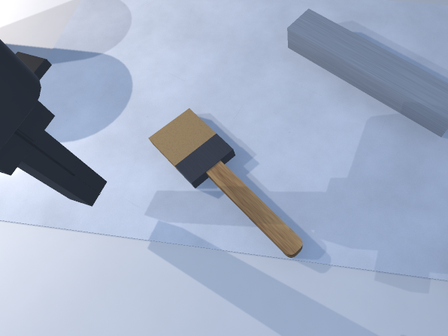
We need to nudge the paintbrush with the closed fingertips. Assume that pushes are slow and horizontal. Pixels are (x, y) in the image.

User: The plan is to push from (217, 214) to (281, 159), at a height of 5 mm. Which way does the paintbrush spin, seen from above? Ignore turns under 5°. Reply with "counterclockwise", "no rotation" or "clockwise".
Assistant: counterclockwise
